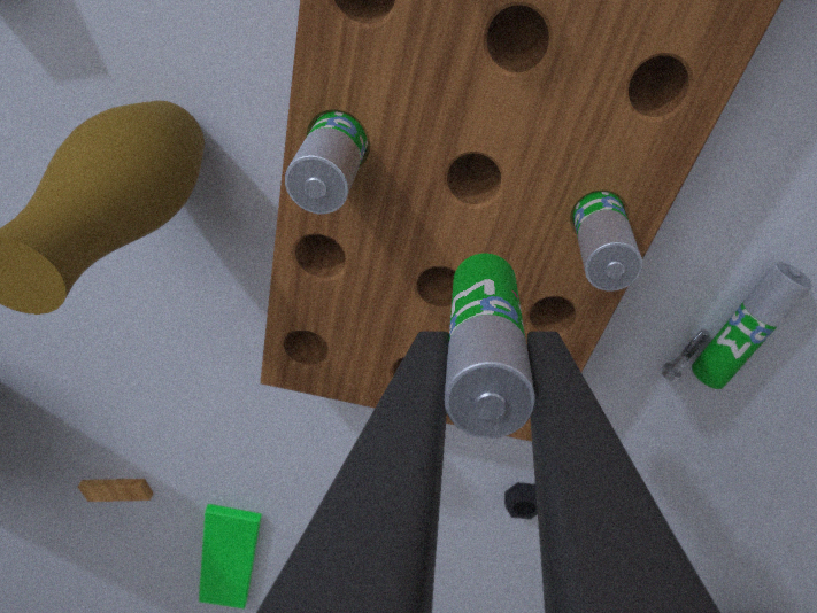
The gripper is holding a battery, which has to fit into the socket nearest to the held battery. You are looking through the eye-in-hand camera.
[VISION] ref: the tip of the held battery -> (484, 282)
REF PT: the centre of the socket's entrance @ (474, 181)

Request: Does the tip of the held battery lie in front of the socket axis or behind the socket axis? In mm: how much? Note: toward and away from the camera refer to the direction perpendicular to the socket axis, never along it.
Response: 6 mm behind
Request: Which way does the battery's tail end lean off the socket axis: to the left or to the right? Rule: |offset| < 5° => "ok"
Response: ok
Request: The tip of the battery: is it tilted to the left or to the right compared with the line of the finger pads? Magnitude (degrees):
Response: 1° left
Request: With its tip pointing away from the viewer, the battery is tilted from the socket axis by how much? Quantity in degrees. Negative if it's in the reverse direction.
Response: +11
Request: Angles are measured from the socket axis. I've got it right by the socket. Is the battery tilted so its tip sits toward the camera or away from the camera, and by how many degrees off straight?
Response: Tip away from the camera, 11°
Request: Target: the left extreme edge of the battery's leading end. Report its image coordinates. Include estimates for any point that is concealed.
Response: (453, 281)
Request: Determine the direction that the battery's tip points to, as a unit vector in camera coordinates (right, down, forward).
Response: [-0.02, -0.47, 0.88]
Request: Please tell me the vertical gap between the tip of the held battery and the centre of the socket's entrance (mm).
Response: 41
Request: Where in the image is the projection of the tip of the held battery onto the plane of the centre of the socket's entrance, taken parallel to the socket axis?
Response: (485, 201)
